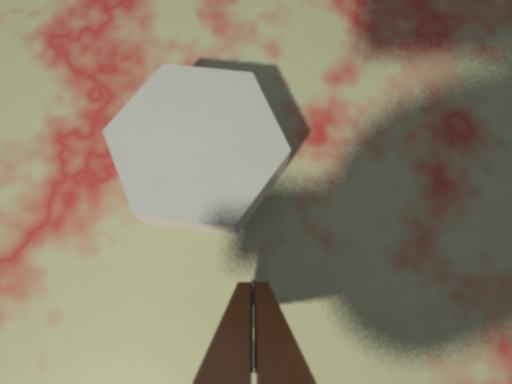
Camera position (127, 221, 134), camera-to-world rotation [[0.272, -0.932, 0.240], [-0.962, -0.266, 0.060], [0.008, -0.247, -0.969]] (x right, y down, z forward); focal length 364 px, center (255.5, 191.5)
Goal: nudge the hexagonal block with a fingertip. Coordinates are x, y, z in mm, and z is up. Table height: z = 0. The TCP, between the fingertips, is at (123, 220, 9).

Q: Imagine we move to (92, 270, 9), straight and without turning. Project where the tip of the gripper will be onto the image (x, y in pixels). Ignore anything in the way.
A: (74, 352)

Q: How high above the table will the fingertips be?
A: 9 mm

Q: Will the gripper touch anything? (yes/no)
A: no

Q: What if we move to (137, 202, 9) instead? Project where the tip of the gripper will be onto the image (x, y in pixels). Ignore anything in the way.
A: (316, 274)
